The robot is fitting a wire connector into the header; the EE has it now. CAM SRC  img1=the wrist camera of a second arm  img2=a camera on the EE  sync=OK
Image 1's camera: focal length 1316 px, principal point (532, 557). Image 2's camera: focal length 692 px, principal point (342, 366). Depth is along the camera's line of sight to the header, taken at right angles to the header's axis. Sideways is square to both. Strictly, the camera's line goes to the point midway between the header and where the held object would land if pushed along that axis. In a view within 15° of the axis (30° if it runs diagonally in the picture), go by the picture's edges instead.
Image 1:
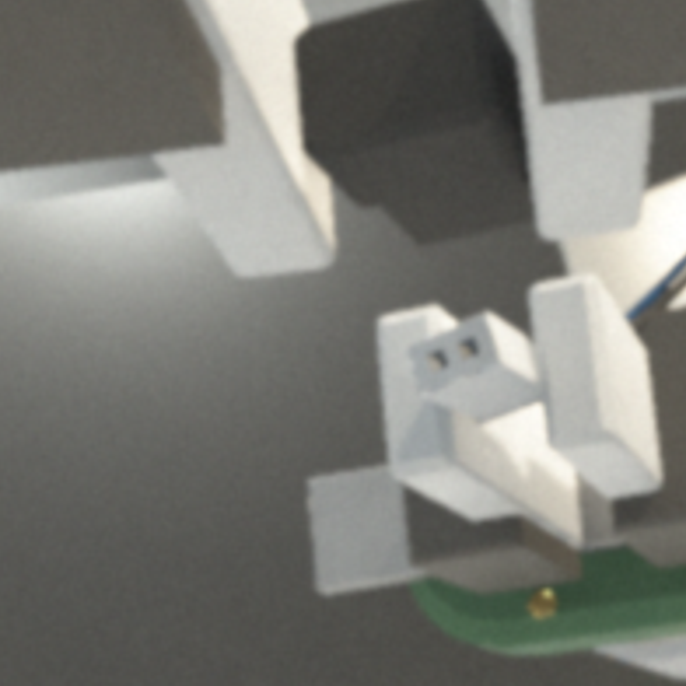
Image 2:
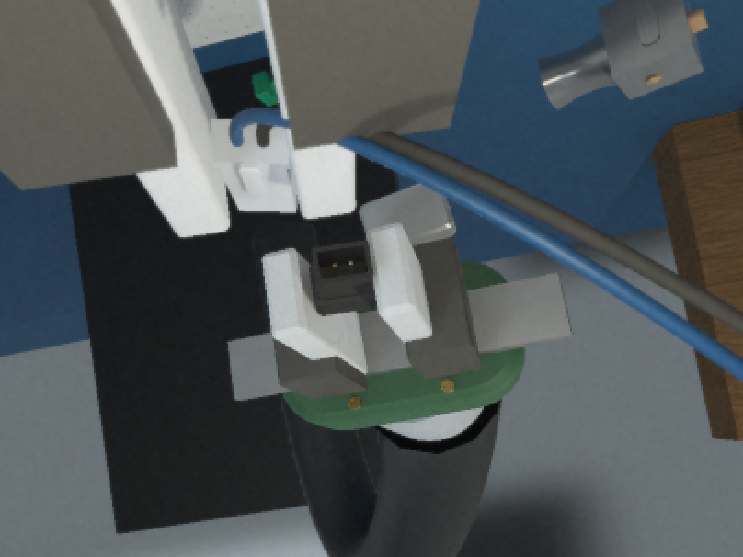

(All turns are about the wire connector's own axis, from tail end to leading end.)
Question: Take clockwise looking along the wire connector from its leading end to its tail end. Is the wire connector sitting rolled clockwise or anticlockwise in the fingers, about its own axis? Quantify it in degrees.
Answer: 10° anticlockwise
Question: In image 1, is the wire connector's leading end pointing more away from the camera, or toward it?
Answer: Toward
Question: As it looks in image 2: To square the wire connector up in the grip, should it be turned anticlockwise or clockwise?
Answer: Anticlockwise
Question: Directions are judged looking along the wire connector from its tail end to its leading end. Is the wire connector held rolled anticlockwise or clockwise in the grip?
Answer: Clockwise
